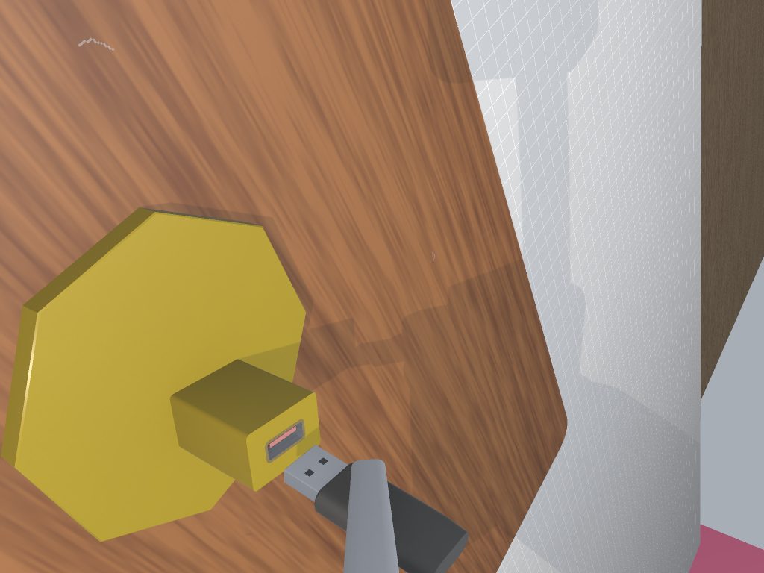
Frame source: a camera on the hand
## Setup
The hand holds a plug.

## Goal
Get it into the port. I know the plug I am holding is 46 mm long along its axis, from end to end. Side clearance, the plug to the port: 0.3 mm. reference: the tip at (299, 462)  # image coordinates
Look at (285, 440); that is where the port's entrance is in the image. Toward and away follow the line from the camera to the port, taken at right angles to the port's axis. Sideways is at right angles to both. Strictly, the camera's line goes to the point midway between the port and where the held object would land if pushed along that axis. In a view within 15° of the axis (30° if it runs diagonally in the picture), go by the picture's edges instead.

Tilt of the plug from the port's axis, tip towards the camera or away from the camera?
Towards
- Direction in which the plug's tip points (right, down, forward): [-0.80, -0.35, 0.49]
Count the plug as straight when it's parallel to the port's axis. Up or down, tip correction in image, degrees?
Down 4°
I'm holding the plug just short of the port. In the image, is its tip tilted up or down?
Up
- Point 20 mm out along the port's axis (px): (341, 469)
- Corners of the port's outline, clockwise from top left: (267, 444), (301, 421), (303, 436), (269, 460)
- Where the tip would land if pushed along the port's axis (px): (278, 451)
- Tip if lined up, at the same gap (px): (306, 451)
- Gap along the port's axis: 7.9 mm
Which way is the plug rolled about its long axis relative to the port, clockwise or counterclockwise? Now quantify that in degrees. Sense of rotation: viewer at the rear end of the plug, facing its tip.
Counterclockwise, 1 degree
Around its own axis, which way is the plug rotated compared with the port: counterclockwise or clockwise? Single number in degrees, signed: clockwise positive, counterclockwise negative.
-1
